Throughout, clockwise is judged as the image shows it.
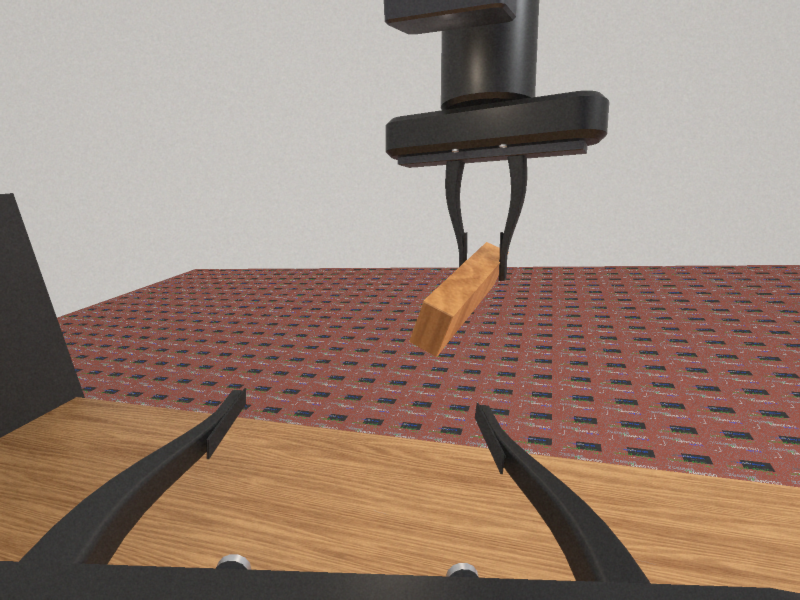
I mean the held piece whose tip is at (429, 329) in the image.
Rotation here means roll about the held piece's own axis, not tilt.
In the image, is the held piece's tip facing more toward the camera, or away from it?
toward
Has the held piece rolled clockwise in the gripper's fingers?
yes
